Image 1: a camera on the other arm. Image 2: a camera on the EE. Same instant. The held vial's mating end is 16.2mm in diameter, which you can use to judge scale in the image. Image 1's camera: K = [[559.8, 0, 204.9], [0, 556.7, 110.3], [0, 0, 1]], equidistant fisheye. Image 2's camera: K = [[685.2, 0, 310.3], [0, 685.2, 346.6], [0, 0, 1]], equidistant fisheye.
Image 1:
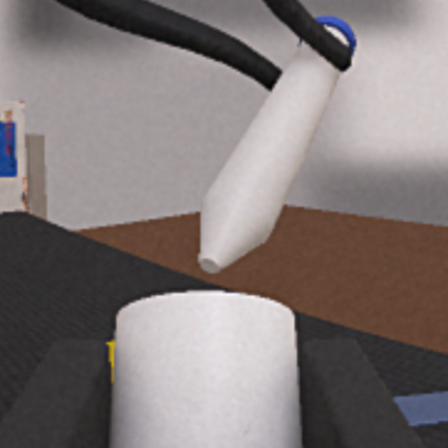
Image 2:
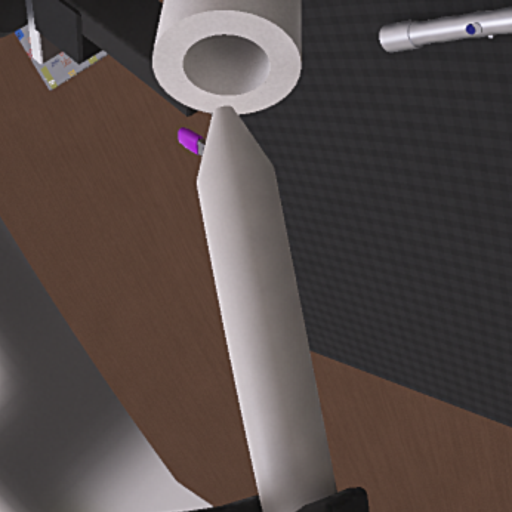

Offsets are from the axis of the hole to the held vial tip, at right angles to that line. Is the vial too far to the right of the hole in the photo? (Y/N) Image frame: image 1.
Y
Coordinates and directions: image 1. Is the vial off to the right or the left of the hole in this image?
The right
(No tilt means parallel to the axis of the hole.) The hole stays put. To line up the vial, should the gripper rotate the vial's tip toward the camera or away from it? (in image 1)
Rotate the tip 17° away from the camera.
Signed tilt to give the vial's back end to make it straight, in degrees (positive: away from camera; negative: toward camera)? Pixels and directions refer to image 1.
-17°
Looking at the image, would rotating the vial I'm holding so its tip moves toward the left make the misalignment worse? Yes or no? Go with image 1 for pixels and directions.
Yes
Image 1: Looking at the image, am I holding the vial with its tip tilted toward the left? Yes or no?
Yes
